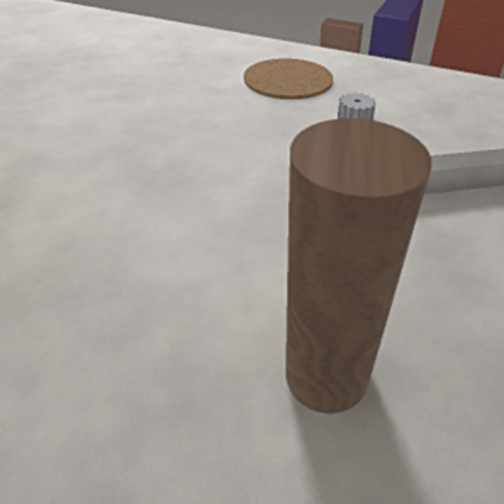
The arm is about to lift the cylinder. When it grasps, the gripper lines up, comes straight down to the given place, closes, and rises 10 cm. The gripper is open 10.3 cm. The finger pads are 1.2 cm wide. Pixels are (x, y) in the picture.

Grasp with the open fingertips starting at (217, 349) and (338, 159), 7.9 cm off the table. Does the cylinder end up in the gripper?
No.
